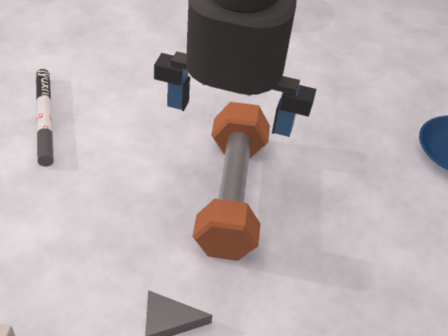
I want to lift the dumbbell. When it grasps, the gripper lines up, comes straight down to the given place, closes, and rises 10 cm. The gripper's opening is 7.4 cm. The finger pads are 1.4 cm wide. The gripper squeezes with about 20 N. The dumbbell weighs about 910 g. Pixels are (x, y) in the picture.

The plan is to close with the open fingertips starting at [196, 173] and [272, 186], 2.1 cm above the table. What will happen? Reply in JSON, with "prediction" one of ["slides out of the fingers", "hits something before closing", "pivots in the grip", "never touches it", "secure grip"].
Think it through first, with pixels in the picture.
Way in: clear.
The fingers overlap it by 1.6 cm from their tips.
Width at the pads: 2.4 cm
Once gripped, the pads press on it head-on.
Weight: about 910 g
Center of mass: [234, 176], 0.1 cm horizontally from the middle of where it's gripped
The pads can hold that.
Answer: {"prediction": "secure grip"}
